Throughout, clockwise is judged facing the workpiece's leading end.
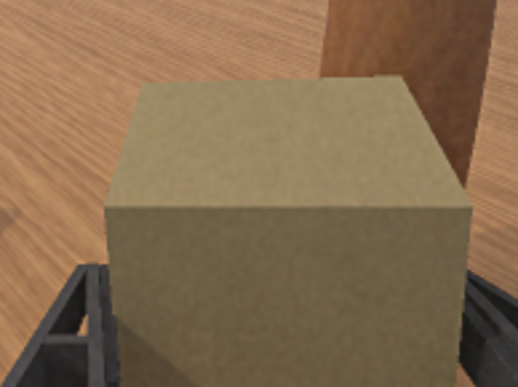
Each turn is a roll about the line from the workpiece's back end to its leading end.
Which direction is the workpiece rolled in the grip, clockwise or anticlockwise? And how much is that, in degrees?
Clockwise, 4.8 degrees

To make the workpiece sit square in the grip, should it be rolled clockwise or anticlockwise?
Anticlockwise
